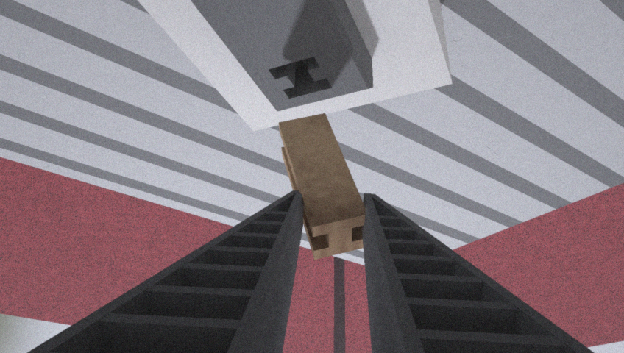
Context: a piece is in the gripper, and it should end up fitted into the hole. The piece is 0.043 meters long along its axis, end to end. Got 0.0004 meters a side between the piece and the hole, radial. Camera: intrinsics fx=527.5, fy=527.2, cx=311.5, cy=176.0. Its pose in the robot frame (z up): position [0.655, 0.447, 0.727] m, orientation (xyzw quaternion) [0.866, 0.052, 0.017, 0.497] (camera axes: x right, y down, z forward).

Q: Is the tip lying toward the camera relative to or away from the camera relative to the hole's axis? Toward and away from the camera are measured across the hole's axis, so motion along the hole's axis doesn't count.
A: Away
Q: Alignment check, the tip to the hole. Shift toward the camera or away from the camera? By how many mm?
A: Toward, 8.3 mm
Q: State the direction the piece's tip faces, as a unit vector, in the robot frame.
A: [-0.25, -0.24, -0.94]
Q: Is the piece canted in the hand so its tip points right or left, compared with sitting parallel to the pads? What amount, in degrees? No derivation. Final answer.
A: Left, 18 deg
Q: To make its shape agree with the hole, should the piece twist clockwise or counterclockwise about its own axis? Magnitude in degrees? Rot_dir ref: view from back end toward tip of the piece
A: Counterclockwise, 22 deg
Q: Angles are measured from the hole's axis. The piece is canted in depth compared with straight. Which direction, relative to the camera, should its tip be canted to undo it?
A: Toward the camera
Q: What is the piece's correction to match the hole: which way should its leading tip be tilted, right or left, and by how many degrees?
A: Right, 15 degrees
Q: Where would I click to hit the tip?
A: (303,135)
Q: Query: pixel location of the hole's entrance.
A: (300,78)
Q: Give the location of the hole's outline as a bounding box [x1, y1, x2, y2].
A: [270, 58, 330, 97]
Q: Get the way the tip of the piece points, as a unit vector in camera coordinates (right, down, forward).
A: [-0.25, -0.71, 0.66]
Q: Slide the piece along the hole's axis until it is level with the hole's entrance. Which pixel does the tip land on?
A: (304,95)
